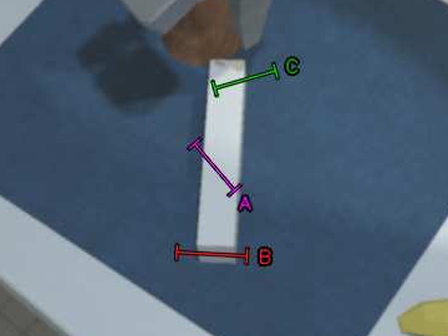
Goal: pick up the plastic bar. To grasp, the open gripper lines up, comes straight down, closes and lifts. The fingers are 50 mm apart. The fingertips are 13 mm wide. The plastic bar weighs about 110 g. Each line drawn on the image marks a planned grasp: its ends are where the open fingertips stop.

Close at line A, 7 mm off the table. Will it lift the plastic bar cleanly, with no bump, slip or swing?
No.
